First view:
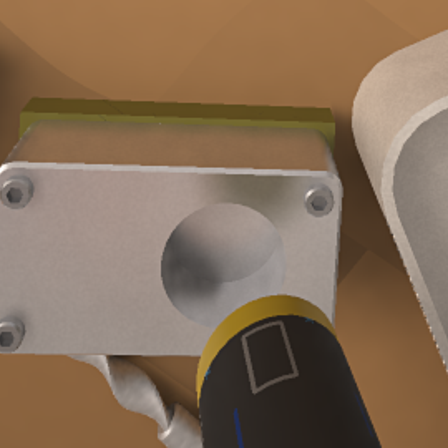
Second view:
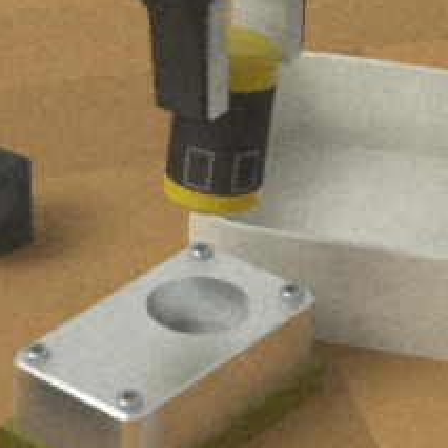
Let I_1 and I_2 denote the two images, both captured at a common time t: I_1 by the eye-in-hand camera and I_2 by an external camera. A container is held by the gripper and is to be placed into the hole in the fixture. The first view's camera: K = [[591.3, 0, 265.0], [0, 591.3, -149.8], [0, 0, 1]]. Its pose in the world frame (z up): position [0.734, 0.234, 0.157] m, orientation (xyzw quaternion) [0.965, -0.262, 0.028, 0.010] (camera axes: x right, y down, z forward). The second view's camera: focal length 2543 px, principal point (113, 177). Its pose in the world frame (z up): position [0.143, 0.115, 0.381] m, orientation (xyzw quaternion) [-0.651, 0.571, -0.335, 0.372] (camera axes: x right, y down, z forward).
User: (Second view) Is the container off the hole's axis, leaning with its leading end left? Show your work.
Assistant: Leading end at (211, 199)
30 mm back along its center line: (225, 88)
If it were straight, that would be at (214, 93)
The difference has a component of 10.7 px right
At about 4.05 px/mm, that's 10.7 / 4.05 = 2.6 mm
Its tail end leans asin(2.6 / 30) = 5° that way, so its leading end points left
So: yes
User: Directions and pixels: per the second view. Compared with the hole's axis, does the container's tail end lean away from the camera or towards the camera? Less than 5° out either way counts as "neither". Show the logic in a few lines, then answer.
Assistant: Leading end at (211, 199)
30 mm back along its center line: (225, 88)
If it were straight, that would be at (214, 93)
The difference has a component of 6.9 px away from the camera
At about 1.91 px/mm, that's 6.9 / 1.91 = 3.6 mm
Its tail end leans asin(3.6 / 30) = 7° that way, so its leading end points towards the camera
So: away
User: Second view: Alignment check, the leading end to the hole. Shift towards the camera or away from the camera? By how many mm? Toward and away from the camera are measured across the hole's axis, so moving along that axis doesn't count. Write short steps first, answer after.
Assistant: The second view: leading end at (211, 199), hole at (199, 305)
The first view: leading end at (267, 358), hole at (224, 265)
Let g be the gap along the axis, d the offset away from the second view's camera, and s the offset to the right in the second view
s ≈ 2.2 mm
In the second view it looks 26.7 mm out along the axis: 0.84 g + 0.54 d = 26.7
In the first view it looks 13.1 mm out along the axis: 0.58 g - 0.47 d + 0.66 s = 13.1
Solving: g = 26.6 mm, d = 8.1 mm
So: towards, 8.1 mm
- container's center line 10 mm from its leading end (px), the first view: (280, 412)
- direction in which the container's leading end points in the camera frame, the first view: [-0.21, -0.01, 0.98]
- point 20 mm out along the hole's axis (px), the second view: (201, 237)
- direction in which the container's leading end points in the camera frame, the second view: [-0.10, 0.91, 0.39]
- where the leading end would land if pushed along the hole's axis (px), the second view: (207, 288)
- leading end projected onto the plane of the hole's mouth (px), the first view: (259, 251)
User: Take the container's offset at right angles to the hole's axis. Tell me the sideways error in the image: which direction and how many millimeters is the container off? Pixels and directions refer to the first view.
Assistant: Right, 7.7 mm
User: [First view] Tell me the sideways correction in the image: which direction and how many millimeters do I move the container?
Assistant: Left, 7.7 mm
